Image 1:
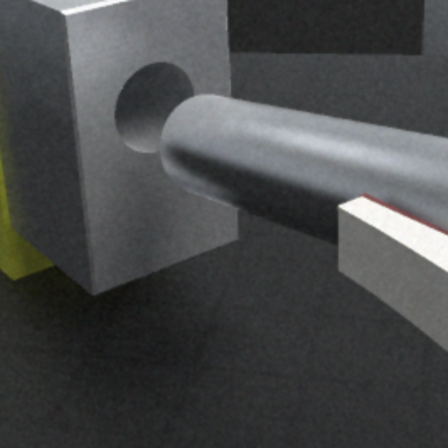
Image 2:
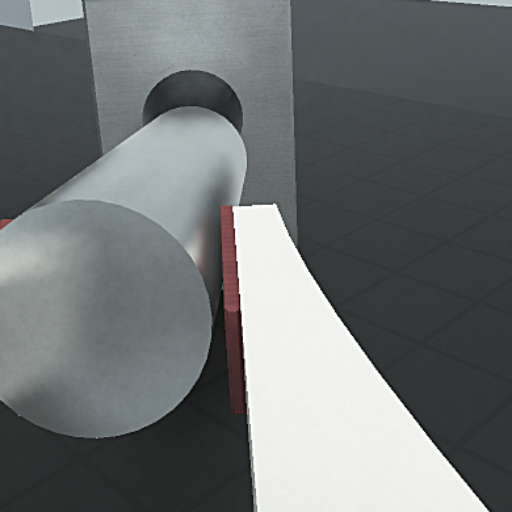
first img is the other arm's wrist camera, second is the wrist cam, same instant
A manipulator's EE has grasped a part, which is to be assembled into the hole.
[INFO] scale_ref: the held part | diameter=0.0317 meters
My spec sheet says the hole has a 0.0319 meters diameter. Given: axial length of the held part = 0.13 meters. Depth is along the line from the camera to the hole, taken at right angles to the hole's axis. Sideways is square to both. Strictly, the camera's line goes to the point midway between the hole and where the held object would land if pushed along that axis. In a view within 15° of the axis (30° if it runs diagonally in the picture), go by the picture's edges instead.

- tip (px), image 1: [204, 144]
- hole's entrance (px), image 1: [155, 107]
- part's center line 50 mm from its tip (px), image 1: [295, 168]
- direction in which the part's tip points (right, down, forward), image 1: [-0.45, -0.12, 0.89]
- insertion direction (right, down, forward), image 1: [-0.53, -0.27, 0.80]
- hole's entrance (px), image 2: [192, 119]
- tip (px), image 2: [191, 161]
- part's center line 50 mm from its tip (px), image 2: [168, 196]
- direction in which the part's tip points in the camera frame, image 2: [0.03, -0.17, 0.98]
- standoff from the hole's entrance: 2.87 cm
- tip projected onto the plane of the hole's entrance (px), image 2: [193, 132]
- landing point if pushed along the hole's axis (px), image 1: [155, 119]
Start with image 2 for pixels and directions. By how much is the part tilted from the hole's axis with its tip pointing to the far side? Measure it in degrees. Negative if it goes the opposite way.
9.9
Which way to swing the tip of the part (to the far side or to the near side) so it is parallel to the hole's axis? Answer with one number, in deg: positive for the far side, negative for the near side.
-9.9
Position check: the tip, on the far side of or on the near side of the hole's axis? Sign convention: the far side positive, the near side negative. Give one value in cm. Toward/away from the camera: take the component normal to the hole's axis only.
0.42
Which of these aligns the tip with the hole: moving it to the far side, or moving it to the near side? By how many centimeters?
near side, 0.42 cm
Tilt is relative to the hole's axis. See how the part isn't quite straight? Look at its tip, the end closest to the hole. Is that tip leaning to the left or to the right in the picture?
Right
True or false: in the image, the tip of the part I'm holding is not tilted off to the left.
True
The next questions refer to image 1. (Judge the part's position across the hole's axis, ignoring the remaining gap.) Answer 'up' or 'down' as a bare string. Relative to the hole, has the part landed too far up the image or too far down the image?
down
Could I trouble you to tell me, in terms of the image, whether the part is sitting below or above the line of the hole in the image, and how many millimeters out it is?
Below, 3.5 mm
